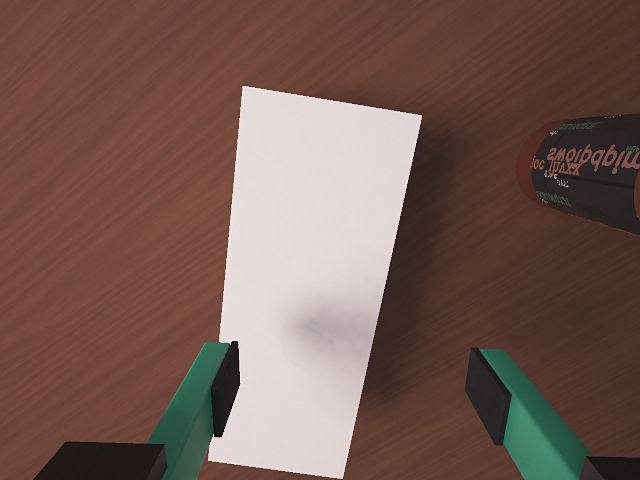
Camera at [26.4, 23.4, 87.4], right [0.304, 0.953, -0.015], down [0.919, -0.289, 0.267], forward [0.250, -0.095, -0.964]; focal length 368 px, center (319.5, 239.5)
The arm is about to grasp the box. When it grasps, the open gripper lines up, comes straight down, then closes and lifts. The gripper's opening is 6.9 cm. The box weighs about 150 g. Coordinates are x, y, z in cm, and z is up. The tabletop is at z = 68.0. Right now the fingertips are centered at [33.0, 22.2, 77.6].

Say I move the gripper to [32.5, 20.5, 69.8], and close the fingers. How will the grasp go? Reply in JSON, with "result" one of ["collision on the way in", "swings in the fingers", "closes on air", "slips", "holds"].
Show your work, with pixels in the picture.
Open fingertips: [239, 271] and [374, 275]
Their height above the table: 1.8 cm
Way in: clear.
The fingers overlap it by 4.5 cm from their tips.
Width at the pads: 6.2 cm
Once gripped, the pads press on it about 5° from head-on.
Weight: about 150 g
Center of mass: [304, 281], 0.1 cm horizontally from the middle of where it's gripped
The pads can hold that.
Answer: {"result": "holds"}

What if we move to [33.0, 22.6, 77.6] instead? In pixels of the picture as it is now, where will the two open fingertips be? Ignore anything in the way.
[252, 359] and [480, 365]

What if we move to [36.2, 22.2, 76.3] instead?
[279, 414] and [471, 419]

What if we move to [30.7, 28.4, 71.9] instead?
[385, 198] and [549, 202]
